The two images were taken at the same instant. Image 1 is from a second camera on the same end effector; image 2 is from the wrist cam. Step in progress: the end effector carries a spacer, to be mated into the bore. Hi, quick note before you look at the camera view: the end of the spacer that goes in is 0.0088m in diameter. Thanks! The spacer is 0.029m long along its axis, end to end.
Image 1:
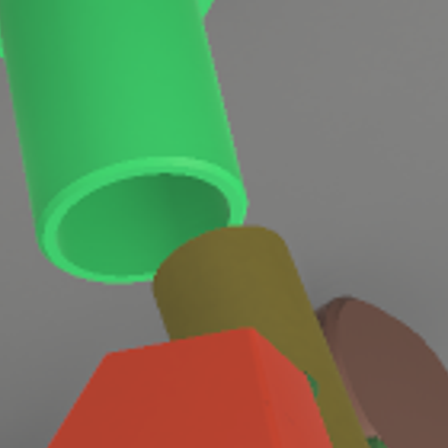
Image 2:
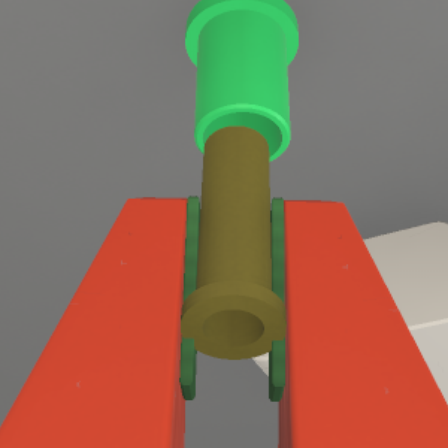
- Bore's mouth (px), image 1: [143, 226]
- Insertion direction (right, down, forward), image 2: [0.01, -0.76, 0.65]
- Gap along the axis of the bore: 6 mm

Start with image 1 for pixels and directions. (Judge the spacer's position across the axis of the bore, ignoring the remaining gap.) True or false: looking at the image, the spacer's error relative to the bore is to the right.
True

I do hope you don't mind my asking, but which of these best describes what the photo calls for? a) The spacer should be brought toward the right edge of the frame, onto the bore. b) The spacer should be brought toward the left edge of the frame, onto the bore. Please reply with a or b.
b
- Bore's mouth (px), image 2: [242, 139]

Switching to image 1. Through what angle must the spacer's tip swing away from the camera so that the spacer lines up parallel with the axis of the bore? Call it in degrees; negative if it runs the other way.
-3.2

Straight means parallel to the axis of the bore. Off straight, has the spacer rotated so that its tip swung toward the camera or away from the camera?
Away from the camera
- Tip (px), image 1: [220, 271]
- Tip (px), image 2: [236, 150]
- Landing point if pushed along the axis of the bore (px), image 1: [201, 190]
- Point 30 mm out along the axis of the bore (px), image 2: [243, 323]

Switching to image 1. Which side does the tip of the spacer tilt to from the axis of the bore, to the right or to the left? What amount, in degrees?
Left, 6.3°

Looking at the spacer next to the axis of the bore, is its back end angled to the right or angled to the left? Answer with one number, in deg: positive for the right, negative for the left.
6.3
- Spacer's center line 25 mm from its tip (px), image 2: [233, 297]

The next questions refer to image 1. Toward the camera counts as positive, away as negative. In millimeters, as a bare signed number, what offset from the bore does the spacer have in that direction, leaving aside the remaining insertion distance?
3

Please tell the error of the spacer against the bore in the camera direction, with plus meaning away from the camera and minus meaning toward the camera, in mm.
-3 mm
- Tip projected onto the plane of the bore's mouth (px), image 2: [236, 116]

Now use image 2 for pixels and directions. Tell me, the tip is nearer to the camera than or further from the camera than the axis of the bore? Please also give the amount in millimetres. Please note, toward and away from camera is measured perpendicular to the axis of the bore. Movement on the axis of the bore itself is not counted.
Nearer, 5 mm
